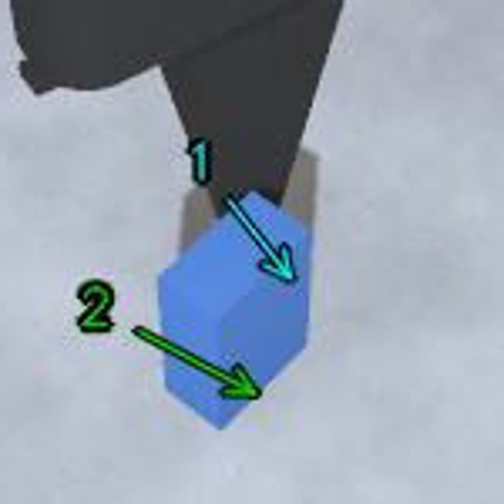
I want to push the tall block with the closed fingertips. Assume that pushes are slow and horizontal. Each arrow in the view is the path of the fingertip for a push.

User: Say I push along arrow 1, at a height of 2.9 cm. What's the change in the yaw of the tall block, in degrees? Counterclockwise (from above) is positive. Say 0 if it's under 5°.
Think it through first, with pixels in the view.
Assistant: The push goes from [228, 199] to [290, 277].
In the view, it goes mostly down.
The center of mass is at [236, 313].
The push's line passes right of the center of mass.
Pushing down, right of the center of mass, turns it clockwise.
Answer: -43
